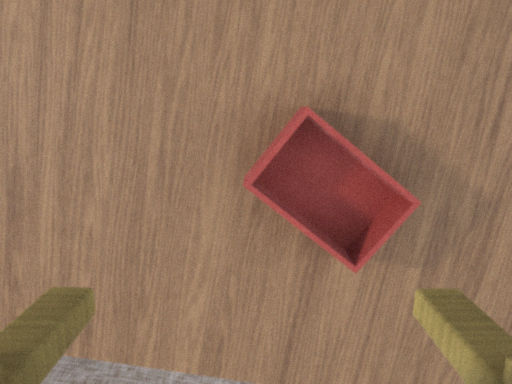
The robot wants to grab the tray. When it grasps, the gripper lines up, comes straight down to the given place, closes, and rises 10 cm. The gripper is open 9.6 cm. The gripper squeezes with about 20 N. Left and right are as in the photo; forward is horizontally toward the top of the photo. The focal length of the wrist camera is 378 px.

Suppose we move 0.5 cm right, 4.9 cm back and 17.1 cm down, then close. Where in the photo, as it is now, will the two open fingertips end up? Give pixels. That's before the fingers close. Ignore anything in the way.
(199, 248) and (323, 248)

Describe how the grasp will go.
A finger hits the tray on the way in.

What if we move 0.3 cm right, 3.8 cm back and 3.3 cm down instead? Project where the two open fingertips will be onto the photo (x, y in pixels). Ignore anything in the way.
(143, 347) and (378, 348)

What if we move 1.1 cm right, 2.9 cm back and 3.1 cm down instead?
(161, 328) and (403, 329)

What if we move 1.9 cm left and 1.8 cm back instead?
(39, 353) and (347, 354)

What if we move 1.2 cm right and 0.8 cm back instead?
(135, 324) and (449, 325)
